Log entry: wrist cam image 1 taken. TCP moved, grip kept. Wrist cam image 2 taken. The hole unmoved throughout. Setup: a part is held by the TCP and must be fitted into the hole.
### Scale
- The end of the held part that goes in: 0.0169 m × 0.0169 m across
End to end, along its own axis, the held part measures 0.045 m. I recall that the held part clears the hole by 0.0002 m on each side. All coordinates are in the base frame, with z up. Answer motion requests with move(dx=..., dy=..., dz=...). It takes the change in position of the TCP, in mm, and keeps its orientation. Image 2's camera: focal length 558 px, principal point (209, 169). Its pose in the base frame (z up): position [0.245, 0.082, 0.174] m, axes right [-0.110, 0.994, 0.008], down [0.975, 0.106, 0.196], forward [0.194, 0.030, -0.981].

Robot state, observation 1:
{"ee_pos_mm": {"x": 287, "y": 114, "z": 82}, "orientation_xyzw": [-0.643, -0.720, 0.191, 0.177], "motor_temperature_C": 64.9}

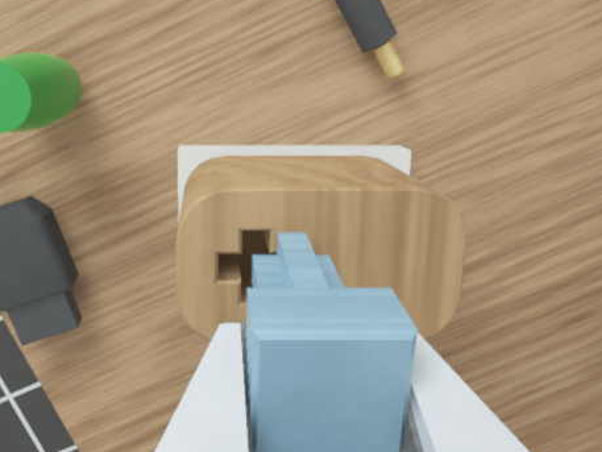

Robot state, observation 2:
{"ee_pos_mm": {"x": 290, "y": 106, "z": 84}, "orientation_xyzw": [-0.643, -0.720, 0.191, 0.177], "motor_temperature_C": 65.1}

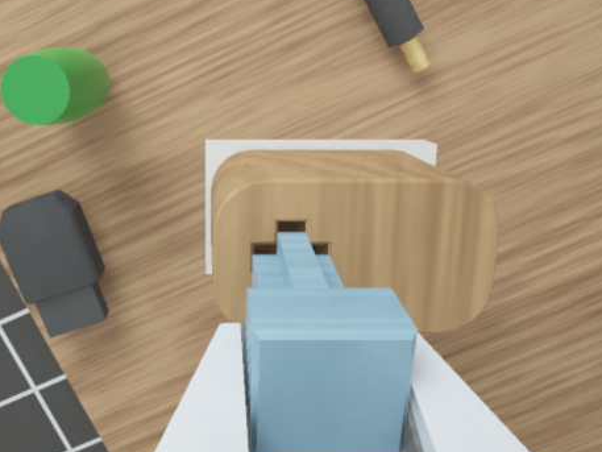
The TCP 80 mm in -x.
move(dx=-80, dy=0, dz=0)
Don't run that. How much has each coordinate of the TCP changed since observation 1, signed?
{"x": 3, "y": -8, "z": 2}
